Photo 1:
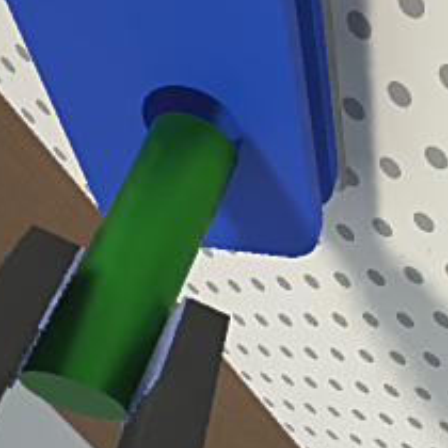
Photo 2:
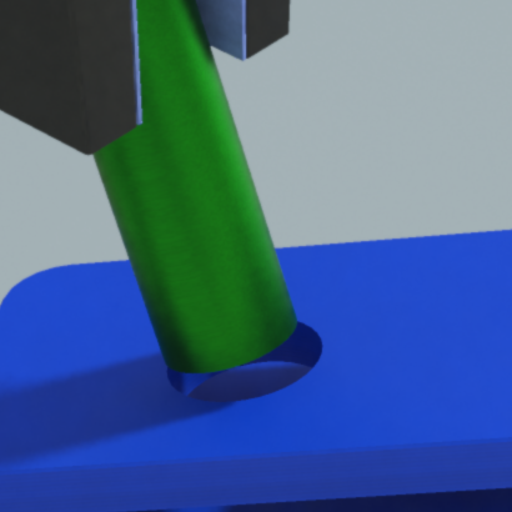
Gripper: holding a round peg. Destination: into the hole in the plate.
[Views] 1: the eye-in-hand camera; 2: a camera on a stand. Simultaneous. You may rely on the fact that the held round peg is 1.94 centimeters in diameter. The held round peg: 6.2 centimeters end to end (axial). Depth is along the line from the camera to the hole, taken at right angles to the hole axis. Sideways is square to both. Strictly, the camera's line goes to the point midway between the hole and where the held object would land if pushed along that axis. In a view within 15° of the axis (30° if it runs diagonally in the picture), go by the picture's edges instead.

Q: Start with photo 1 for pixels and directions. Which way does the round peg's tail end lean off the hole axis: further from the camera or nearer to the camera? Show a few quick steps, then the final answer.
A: If it were straight, the round peg would be seen about 47° from end-on
It's seen about 56° from end-on
Its tail end leans 56 - 47 = 9° further from the camera, so its leading end points nearer to the camera
Answer: further

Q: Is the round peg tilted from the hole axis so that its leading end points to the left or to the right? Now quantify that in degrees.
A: 0°

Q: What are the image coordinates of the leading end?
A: (195, 144)

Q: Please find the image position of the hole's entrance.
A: (192, 126)

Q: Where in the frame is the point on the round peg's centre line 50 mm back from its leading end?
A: (100, 341)

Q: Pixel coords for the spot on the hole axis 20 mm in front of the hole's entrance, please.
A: (161, 190)

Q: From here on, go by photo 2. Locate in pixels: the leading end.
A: (230, 338)

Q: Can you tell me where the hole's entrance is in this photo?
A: (244, 358)

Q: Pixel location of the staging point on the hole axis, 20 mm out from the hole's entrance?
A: (217, 235)

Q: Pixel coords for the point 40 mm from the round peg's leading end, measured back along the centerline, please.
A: (143, 76)

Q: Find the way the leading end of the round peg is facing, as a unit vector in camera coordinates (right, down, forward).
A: [0.26, 0.88, 0.40]

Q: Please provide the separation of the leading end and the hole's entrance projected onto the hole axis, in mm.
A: 4.6 mm

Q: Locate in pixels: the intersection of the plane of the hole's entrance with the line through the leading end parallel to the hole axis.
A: (236, 366)

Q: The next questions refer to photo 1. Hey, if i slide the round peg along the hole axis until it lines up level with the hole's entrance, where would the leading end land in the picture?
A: (202, 130)
